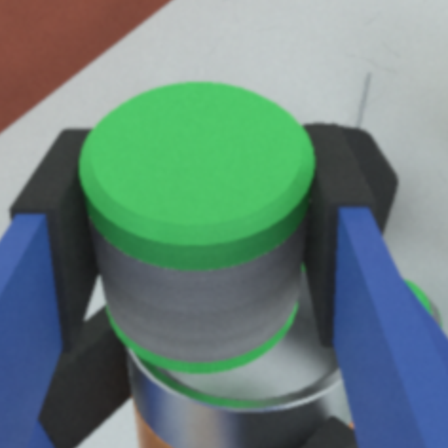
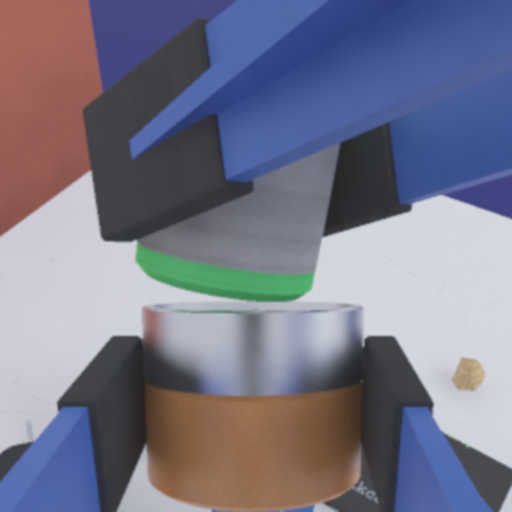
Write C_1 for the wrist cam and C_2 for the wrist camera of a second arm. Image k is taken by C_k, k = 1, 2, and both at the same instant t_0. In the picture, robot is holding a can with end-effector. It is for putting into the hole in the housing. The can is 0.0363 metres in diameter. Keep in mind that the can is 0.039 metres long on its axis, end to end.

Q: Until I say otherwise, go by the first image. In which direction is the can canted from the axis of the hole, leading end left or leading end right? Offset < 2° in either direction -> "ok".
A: ok
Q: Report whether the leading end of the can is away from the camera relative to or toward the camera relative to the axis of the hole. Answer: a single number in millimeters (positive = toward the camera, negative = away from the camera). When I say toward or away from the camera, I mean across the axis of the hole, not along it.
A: 0.1
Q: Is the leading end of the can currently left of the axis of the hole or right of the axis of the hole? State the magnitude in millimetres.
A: left, 8.5 mm
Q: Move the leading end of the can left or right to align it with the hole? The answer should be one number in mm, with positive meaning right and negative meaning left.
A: 8.5
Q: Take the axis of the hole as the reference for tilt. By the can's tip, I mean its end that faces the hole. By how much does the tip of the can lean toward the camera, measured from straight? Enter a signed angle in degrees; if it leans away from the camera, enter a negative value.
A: -13°
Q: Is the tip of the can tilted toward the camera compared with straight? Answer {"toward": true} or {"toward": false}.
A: {"toward": false}
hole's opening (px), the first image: (246, 313)
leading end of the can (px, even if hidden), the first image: (202, 295)
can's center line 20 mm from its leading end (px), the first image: (199, 225)
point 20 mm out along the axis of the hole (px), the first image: (247, 230)
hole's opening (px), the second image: (253, 305)
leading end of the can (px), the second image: (223, 282)
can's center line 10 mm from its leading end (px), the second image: (231, 233)
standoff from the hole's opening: 5.0 mm
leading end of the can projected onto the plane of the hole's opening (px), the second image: (224, 306)
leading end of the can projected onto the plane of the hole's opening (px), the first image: (203, 314)
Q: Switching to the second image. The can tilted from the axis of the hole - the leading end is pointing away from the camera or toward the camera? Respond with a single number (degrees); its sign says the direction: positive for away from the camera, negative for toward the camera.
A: 10
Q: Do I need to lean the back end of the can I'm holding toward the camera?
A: No.
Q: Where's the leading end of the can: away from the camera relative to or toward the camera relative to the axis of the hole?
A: toward
